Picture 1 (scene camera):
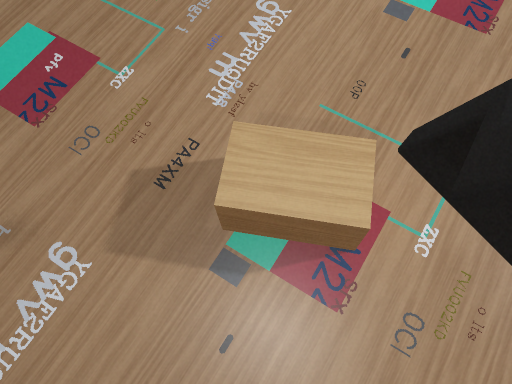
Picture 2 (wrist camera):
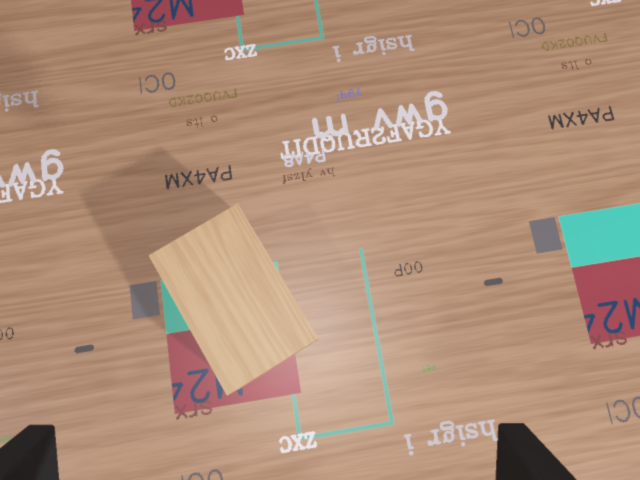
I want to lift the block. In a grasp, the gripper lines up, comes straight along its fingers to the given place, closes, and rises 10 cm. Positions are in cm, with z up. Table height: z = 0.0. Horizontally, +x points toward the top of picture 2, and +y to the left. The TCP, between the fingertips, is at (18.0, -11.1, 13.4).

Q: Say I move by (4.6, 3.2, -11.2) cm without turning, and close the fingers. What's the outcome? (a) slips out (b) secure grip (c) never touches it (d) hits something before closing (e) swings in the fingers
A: b

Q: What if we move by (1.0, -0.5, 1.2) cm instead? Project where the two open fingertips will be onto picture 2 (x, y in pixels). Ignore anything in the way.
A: (56, 431) and (533, 430)

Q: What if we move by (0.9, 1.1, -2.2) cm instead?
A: (58, 417) and (427, 416)
